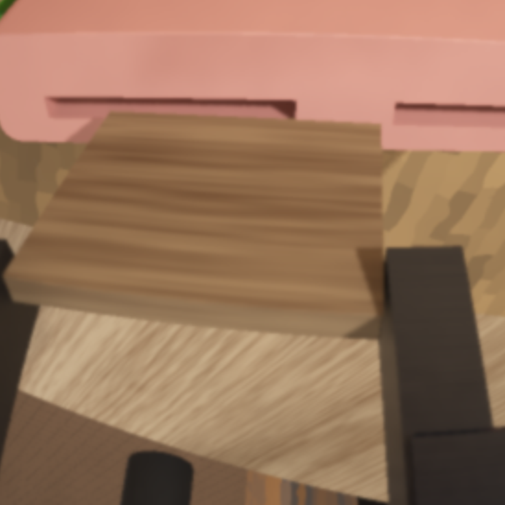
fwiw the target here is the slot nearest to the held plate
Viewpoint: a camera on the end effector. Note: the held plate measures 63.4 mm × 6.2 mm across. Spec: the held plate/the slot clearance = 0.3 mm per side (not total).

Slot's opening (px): [166, 109]
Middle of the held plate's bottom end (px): [241, 127]
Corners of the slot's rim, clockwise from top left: [43, 96], [296, 100], [296, 123], [49, 118]
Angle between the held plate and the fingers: 12°
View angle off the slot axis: 37°
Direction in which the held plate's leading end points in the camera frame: [0.09, -0.53, 0.84]
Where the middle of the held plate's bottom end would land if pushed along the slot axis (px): [244, 104]
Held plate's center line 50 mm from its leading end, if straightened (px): [217, 303]
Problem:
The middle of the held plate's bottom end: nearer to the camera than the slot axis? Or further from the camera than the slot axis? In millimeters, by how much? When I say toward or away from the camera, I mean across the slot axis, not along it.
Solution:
Nearer, 6.8 mm
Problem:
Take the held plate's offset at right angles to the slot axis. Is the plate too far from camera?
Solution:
No
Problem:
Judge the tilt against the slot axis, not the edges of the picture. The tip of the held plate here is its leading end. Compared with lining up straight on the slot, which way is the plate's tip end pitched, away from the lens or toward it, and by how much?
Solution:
Away from the lens, 4°
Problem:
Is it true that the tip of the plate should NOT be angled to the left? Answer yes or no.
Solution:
no
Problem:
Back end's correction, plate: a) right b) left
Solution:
a
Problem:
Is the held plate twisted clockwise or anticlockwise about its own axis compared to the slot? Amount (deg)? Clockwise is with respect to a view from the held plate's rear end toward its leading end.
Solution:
Anticlockwise, 2°
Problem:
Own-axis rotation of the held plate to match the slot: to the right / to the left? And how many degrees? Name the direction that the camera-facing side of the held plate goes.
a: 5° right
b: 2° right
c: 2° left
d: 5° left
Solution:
b
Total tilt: 7°
